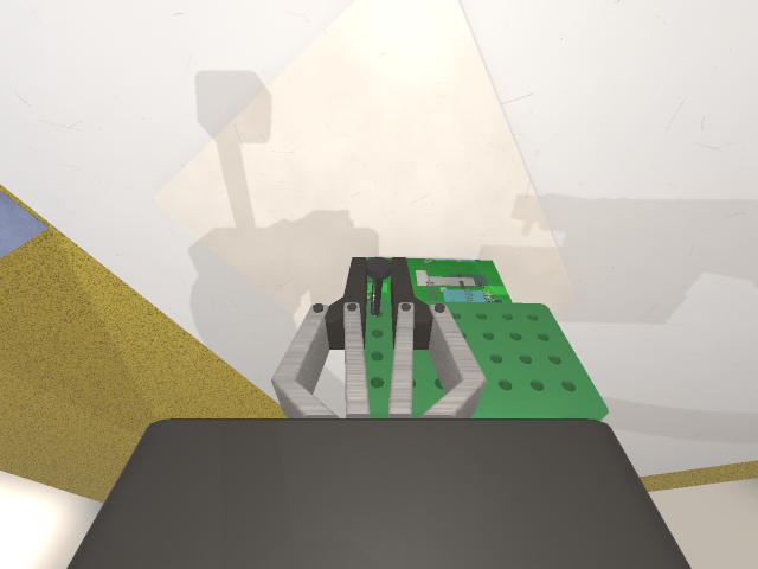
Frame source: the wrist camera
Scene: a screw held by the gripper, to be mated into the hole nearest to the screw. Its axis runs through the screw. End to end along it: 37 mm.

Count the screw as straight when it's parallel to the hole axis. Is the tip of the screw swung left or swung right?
It's swung left.

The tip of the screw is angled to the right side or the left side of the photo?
It is angled to the left side.

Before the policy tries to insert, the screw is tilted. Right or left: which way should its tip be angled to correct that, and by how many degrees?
Right, 2 degrees

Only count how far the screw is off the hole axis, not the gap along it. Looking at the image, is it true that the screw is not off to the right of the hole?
Yes

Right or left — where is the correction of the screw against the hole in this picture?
Right

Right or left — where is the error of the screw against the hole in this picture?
Left

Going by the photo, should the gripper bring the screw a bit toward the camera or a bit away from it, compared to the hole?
A bit toward the camera, 2 mm.
